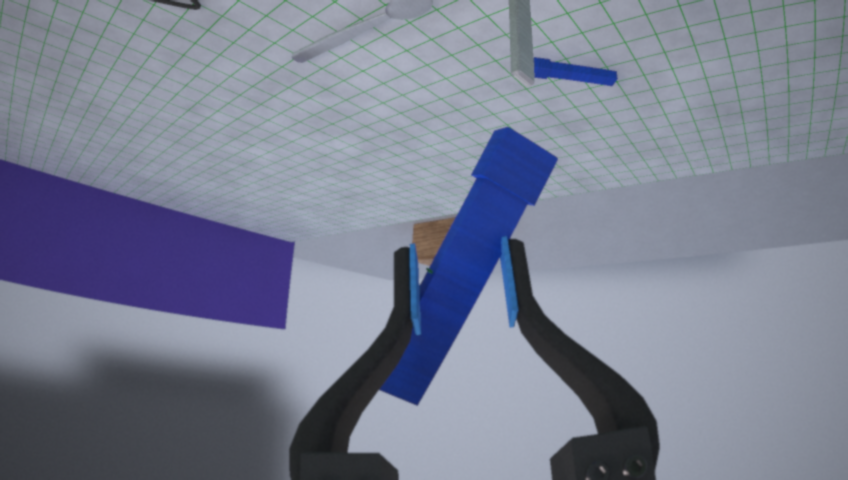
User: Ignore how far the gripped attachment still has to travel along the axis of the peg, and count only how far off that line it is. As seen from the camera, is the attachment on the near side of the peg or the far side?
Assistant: near
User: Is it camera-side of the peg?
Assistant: Yes.
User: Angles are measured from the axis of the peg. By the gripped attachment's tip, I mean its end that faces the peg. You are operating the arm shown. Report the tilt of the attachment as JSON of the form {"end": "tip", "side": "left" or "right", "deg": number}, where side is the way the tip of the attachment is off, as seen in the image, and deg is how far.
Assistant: {"end": "tip", "side": "right", "deg": 27}
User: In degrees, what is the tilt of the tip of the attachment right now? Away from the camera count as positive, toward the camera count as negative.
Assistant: -10°
